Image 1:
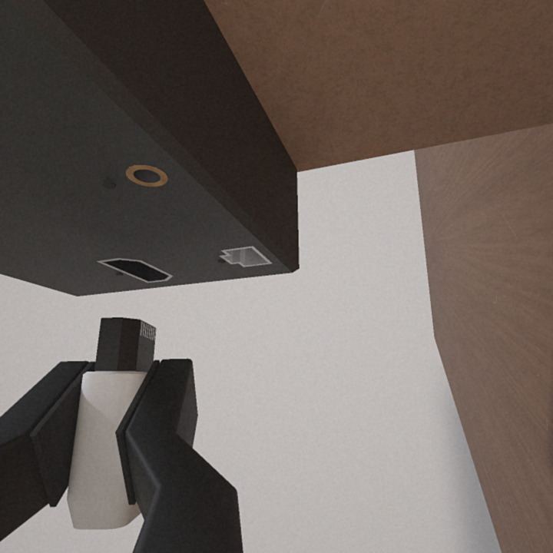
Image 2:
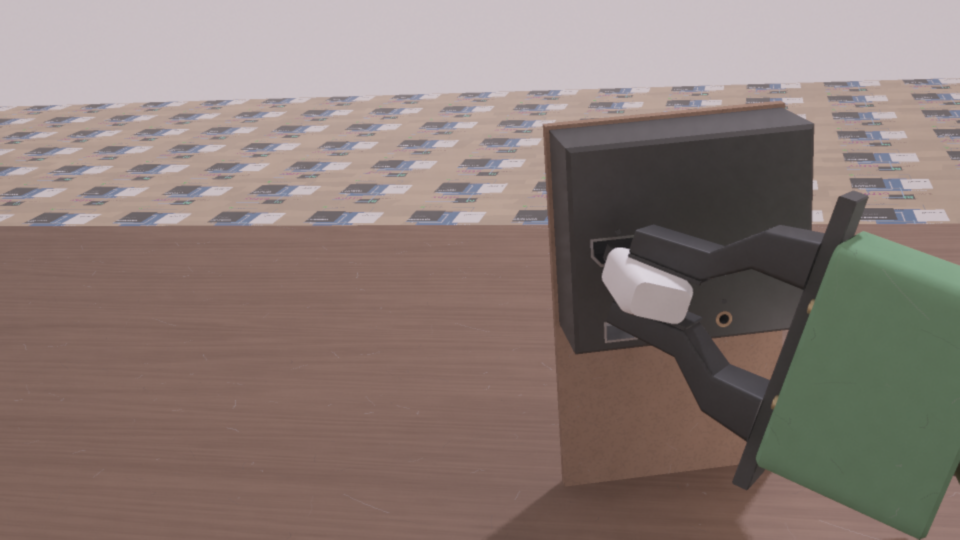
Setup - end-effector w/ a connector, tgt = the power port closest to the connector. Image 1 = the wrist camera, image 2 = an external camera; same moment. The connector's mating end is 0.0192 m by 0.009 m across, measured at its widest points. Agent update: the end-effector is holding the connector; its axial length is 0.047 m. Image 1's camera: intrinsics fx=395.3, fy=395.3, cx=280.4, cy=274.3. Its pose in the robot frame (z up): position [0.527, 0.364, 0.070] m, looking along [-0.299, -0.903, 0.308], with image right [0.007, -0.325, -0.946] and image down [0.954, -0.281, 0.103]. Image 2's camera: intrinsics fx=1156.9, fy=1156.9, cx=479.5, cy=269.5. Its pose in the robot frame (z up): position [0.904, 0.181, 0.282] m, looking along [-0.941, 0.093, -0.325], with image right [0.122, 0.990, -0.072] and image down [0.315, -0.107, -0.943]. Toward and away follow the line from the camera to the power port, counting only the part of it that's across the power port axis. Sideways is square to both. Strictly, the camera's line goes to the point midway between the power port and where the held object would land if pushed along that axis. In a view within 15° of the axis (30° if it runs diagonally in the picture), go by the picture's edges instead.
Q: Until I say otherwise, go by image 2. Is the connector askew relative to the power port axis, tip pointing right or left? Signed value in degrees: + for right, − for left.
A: 1
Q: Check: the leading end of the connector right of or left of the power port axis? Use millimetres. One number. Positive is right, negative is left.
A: -0.1
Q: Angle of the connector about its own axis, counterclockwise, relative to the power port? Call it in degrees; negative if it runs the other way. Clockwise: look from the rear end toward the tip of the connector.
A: -19
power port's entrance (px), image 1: x=141, y=270
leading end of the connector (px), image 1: x=132, y=323
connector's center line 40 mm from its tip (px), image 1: x=116, y=485
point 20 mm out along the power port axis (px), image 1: x=133, y=341
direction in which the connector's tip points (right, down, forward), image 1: [-0.01, -0.96, 0.29]
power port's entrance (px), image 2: x=618, y=250
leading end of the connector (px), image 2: x=628, y=260
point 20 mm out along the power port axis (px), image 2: x=631, y=267
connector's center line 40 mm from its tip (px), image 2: x=655, y=296
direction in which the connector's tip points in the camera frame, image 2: [-0.11, -0.31, 0.94]
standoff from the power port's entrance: 15.1 mm
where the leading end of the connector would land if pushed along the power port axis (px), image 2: x=618, y=248
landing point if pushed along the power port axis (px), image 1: x=138, y=271
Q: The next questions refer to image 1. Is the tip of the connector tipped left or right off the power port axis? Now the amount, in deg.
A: 0 degrees
